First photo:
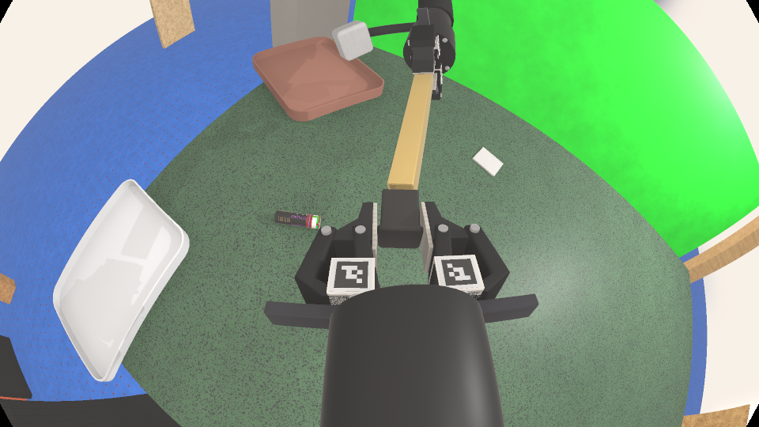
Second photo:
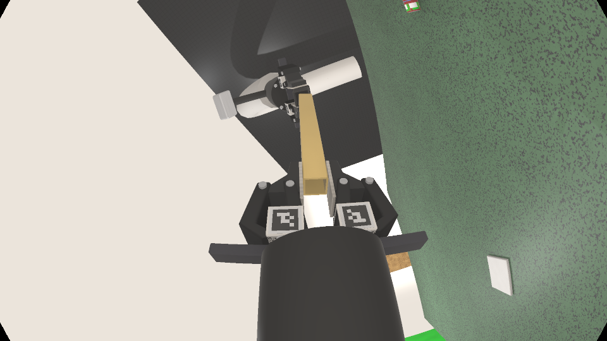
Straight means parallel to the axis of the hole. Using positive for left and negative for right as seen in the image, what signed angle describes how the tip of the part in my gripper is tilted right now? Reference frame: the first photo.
9°
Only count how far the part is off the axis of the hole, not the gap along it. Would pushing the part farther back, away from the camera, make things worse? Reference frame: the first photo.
Yes
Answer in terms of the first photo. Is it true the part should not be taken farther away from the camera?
Yes
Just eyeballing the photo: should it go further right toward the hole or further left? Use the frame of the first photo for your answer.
It should go further left.
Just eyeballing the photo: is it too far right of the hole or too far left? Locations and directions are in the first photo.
It's too far right.
